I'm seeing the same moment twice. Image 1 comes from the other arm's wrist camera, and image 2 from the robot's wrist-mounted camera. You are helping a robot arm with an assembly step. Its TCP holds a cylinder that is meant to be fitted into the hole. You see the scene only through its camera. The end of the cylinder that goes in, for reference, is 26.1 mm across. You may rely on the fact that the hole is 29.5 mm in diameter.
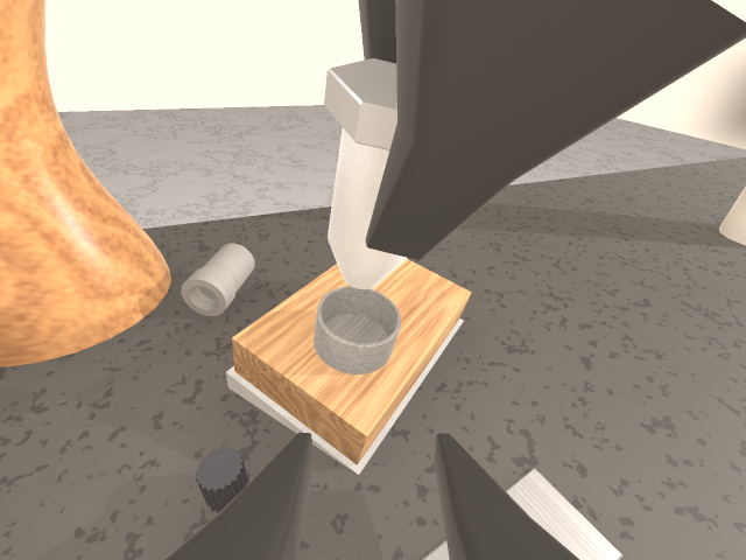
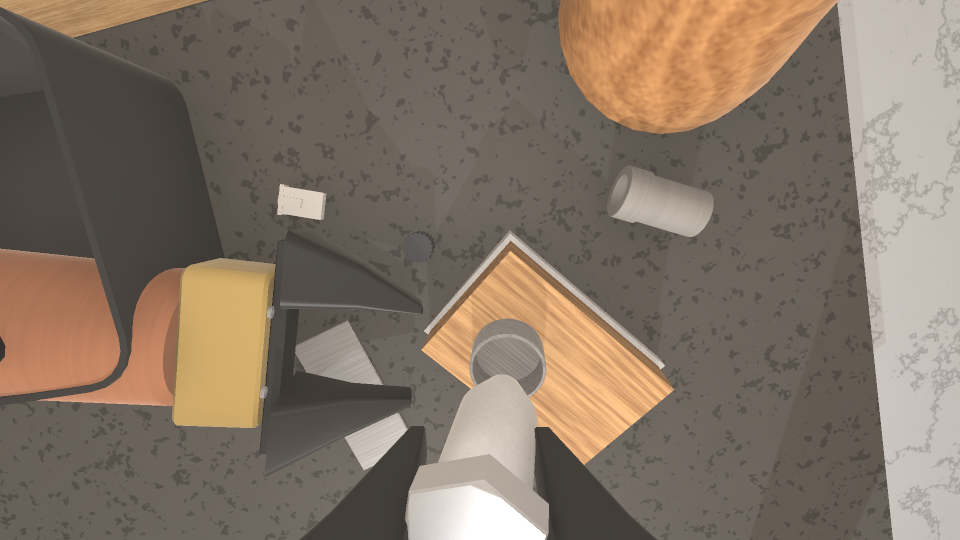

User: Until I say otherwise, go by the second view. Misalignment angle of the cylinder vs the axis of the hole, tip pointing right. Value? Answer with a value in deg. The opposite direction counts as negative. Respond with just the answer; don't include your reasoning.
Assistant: 5.8

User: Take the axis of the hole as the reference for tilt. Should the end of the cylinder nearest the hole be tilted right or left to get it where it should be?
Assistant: left

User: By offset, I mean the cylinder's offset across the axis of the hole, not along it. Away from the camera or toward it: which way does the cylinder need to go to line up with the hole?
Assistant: away

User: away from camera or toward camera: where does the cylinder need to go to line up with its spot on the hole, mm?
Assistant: away from camera, 2.9 mm
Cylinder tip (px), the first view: x=361, y=275
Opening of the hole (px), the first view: x=359, y=313
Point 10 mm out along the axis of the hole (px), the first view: x=364, y=293
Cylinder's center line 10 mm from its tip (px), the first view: x=366, y=253
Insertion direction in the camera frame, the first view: [-0.18, 0.75, 0.63]
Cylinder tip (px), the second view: x=503, y=390
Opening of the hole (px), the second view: x=507, y=369
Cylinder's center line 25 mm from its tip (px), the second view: x=493, y=435
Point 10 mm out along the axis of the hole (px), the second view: x=507, y=382
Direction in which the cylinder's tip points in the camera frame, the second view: [0.19, -0.27, 0.94]
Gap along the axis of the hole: 19.6 mm
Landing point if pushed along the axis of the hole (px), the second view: x=504, y=363
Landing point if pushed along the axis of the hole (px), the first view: x=352, y=315
